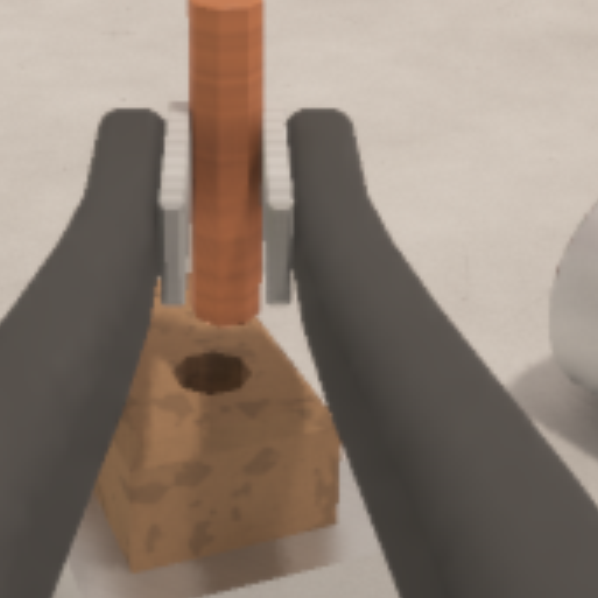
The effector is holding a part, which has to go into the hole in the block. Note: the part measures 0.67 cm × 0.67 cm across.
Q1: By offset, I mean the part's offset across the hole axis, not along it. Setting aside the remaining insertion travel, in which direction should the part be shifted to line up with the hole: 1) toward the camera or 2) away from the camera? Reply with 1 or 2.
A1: 1
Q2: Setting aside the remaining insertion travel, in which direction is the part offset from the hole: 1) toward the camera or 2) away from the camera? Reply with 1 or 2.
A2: 2
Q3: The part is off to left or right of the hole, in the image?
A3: Right
